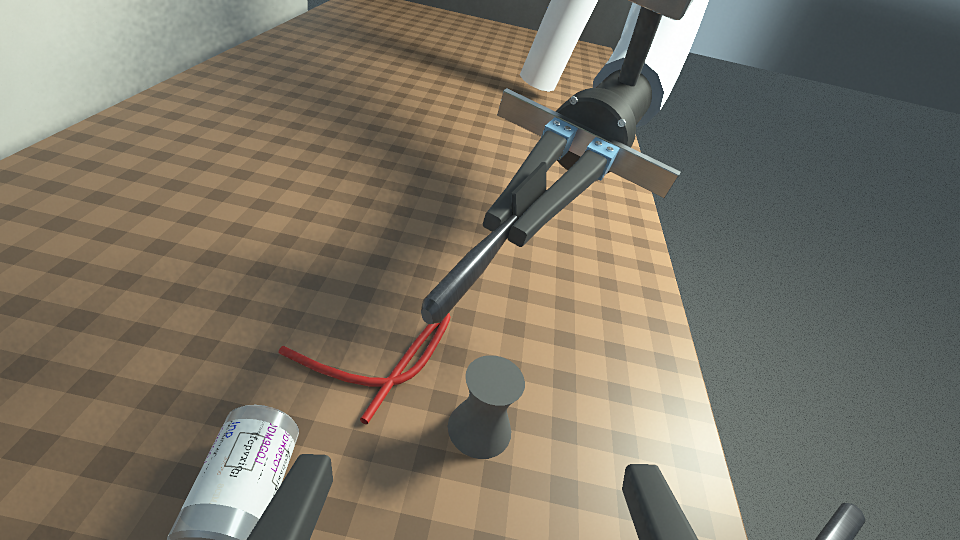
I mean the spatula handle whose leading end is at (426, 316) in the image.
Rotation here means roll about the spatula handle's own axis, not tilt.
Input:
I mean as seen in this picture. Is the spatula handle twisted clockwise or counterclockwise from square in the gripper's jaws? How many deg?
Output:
20 degrees counterclockwise
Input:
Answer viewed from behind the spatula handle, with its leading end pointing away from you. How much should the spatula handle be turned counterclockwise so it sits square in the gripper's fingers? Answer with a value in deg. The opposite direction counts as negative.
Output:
+20
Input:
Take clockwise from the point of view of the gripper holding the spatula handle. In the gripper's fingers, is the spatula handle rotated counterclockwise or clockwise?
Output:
Clockwise
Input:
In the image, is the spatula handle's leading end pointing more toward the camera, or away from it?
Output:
Toward
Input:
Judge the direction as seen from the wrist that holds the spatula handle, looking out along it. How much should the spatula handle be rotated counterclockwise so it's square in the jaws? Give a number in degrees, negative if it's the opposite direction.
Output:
+20
